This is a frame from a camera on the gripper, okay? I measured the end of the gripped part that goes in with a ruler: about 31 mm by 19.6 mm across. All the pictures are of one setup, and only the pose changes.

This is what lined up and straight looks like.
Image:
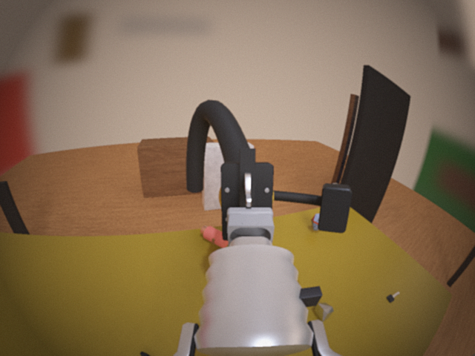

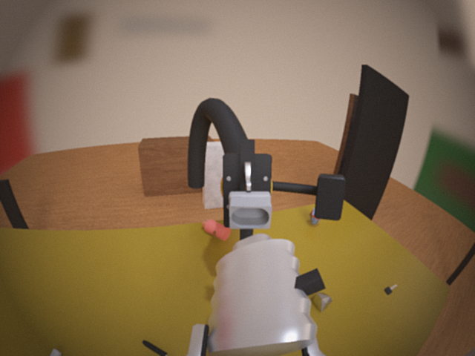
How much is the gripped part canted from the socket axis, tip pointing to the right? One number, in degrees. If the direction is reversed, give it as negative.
0
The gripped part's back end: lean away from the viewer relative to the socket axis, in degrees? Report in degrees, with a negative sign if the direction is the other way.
0
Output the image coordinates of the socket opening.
[250, 218]

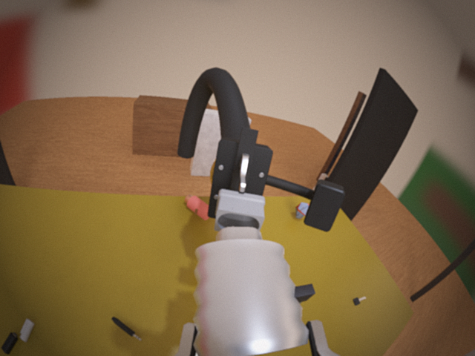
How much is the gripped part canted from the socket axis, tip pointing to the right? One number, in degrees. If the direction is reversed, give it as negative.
-9
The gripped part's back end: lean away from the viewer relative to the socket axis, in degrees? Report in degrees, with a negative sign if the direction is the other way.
2
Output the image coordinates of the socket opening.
[238, 224]
